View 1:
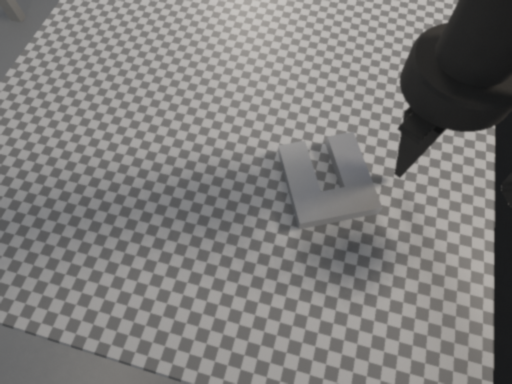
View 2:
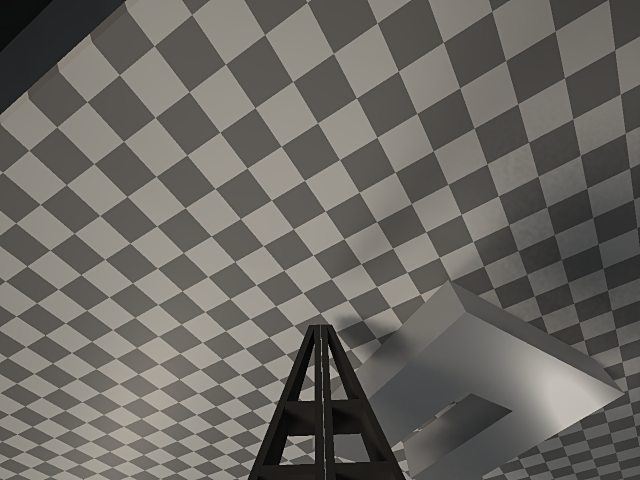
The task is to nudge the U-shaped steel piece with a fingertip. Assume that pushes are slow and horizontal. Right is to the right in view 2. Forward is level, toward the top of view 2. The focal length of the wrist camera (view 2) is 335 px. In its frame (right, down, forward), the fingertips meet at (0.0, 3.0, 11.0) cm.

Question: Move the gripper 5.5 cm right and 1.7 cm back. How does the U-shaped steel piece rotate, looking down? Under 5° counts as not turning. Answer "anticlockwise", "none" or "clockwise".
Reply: clockwise

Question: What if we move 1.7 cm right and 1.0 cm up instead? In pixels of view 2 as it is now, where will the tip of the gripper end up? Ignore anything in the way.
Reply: (376, 356)

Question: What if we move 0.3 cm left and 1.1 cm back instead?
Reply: (311, 353)
